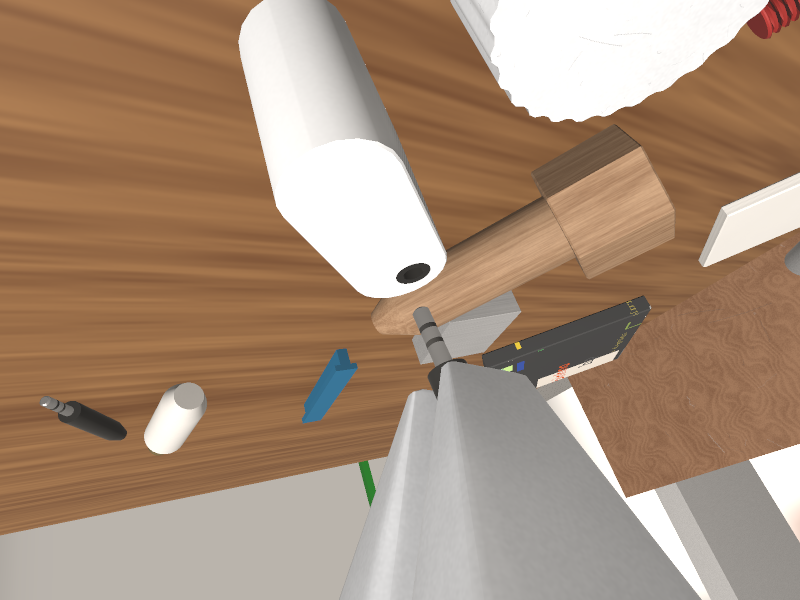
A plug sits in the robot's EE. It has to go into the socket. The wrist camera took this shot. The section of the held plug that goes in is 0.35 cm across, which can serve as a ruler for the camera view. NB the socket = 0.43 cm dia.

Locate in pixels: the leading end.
(419, 310)
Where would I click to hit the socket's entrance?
(413, 273)
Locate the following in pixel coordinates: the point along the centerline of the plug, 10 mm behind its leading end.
(438, 351)
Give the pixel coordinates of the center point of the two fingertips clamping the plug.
(464, 383)
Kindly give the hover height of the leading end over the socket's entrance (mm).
7 mm
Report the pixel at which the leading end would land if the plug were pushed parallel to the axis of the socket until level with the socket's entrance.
(409, 282)
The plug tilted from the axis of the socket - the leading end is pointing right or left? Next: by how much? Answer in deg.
left, 4°
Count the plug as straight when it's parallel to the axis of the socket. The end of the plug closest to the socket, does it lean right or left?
It leans left.
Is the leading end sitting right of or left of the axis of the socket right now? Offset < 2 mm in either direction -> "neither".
neither
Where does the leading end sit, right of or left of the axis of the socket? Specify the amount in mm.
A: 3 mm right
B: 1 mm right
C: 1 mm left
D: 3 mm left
C
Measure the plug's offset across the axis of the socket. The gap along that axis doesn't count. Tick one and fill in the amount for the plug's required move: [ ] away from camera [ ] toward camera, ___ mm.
Toward camera, 3 mm
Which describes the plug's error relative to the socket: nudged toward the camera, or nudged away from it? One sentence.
It's nudged away from the camera.
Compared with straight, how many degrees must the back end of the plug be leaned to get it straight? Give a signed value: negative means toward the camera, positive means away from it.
+5°
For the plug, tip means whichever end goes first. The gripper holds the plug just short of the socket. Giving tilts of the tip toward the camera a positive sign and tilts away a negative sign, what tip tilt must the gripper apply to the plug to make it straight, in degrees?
+5°
